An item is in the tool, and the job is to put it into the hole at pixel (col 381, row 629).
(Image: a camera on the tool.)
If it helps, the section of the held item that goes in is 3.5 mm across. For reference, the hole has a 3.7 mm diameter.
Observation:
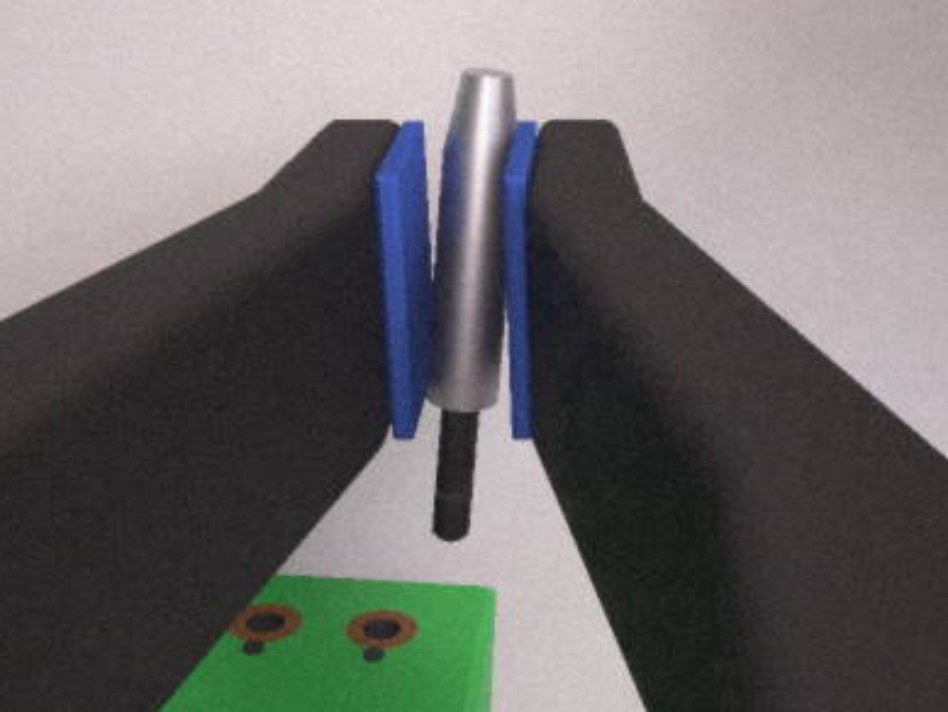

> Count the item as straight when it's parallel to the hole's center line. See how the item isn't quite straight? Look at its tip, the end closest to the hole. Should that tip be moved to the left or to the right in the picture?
Right

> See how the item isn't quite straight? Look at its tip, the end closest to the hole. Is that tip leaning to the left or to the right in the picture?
Left

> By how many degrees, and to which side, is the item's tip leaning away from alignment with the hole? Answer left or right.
2.5 degrees, left

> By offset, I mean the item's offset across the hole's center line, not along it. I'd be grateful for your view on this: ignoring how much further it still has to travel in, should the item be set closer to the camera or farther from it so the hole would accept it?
farther

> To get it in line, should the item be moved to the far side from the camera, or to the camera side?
To the far side from the camera, 3.1 mm.

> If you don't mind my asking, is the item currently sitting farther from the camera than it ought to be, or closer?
closer

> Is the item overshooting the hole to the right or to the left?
right

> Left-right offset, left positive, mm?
-6.2 mm
